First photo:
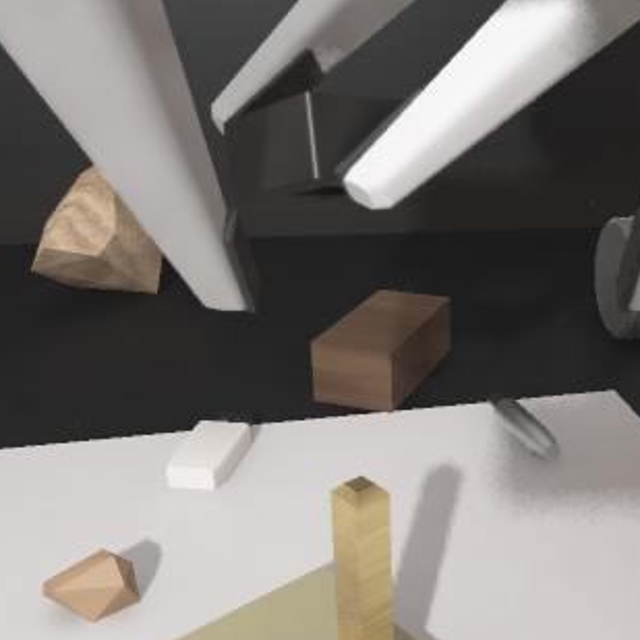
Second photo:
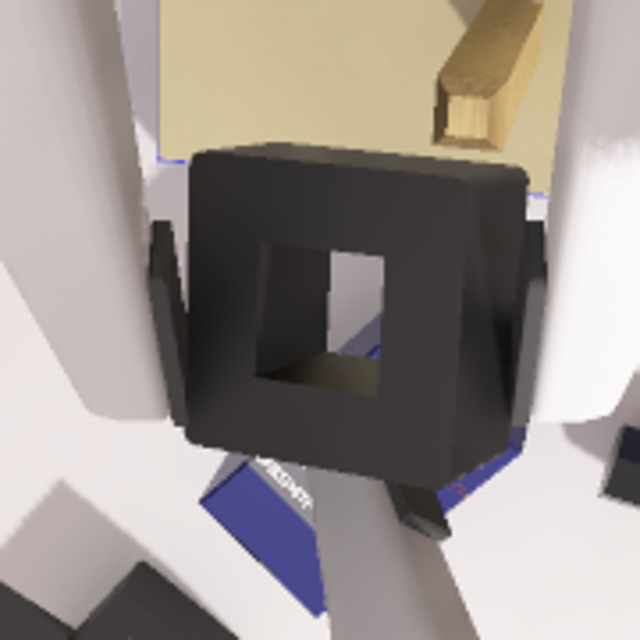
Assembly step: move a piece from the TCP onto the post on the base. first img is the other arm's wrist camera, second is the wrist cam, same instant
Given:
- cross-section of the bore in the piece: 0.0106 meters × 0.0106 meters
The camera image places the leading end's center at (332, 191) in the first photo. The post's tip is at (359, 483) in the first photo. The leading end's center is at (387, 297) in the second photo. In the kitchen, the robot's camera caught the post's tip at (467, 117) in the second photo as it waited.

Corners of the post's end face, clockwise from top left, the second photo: (449, 95), (489, 99), (485, 138), (446, 135)
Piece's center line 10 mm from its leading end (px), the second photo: (331, 314)
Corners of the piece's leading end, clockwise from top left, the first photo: (229, 201), (315, 180), (435, 181), (345, 200)
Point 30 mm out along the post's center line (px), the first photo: (353, 332)
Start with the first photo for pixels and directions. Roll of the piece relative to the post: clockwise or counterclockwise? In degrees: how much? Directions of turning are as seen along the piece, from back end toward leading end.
Counterclockwise, 3°
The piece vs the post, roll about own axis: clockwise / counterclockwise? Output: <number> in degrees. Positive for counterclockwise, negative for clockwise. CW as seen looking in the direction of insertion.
3
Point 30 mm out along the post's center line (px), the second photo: (431, 186)
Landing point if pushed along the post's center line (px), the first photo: (346, 489)
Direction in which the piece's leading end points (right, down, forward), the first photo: [0.10, 0.99, 0.07]
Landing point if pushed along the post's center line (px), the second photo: (463, 143)
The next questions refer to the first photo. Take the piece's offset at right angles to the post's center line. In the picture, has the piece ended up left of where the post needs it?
Yes
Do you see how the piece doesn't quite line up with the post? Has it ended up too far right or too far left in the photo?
It's ended up too far left.
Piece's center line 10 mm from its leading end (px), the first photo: (325, 128)
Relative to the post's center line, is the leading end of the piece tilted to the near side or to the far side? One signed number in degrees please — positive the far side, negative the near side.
-18
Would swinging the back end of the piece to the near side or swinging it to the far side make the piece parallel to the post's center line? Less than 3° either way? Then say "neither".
Near side
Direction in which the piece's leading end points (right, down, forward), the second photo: [0.44, -0.23, 0.87]
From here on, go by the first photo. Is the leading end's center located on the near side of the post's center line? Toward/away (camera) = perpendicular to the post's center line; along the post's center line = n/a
Yes
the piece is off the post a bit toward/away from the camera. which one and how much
toward, 2 mm
